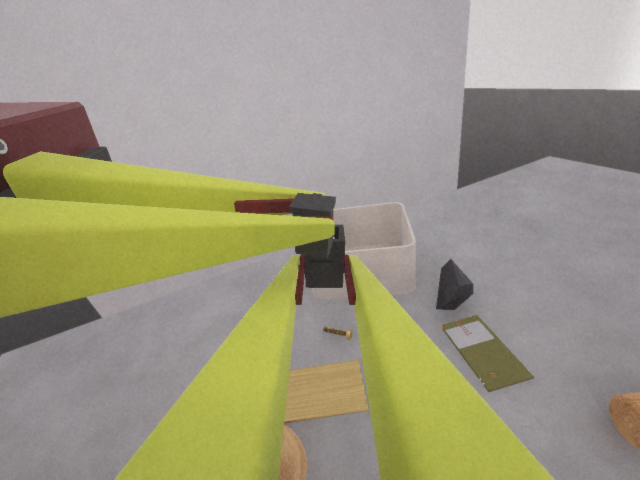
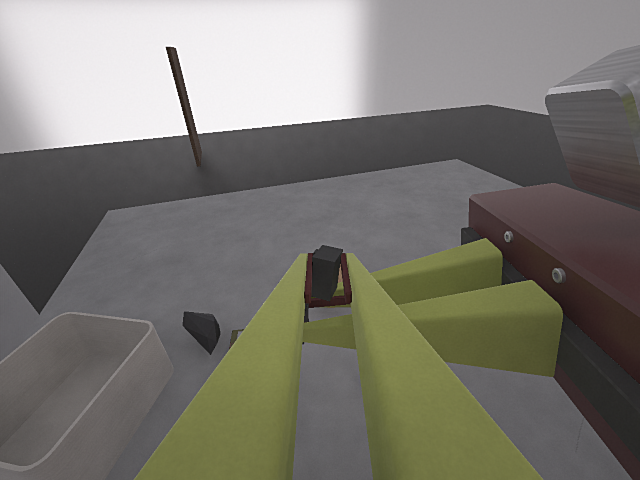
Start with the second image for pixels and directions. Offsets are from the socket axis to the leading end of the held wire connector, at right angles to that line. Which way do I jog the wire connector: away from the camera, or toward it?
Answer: away

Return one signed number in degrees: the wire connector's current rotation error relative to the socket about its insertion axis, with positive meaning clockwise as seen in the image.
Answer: 13

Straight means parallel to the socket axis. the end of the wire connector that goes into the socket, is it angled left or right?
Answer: left

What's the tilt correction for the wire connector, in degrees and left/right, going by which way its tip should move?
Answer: 5° right

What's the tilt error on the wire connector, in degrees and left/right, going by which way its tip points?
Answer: 5° left

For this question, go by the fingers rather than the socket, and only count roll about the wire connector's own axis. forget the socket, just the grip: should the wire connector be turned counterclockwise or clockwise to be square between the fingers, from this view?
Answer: counterclockwise

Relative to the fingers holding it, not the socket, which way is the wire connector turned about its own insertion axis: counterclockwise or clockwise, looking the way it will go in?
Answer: Clockwise

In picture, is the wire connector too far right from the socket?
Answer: Yes

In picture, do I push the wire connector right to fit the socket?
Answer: No
